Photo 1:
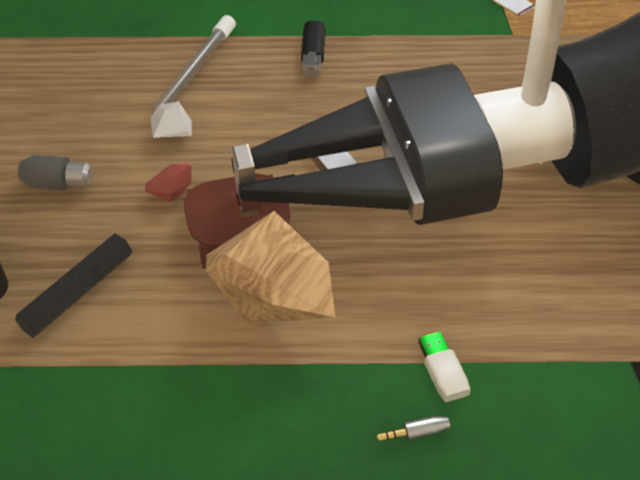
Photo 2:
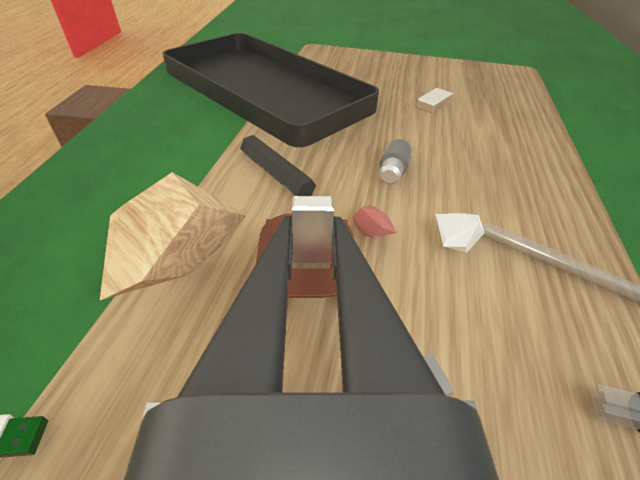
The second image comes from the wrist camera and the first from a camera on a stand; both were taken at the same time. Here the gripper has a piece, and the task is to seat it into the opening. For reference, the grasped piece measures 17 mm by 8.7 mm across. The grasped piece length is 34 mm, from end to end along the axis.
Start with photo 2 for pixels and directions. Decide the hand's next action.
It's lined up and straight, so guide it straight in.
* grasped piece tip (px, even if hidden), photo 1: (247, 200)
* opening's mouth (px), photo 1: (247, 202)
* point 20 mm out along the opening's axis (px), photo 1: (245, 176)
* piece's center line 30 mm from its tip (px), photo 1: (243, 161)
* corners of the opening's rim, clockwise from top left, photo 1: (235, 192), (253, 189), (259, 213), (241, 216)
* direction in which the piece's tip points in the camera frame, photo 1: [0.00, 0.65, 0.76]
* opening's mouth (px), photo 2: (311, 259)
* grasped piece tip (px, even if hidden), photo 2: (311, 257)
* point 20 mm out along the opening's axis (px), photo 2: (311, 228)
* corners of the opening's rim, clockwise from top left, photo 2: (292, 251), (329, 251), (330, 267), (291, 267)
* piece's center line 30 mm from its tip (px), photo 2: (312, 209)
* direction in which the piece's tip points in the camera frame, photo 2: [-0.03, 0.71, 0.70]
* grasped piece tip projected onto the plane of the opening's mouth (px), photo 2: (311, 259)
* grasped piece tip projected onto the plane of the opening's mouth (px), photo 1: (247, 202)
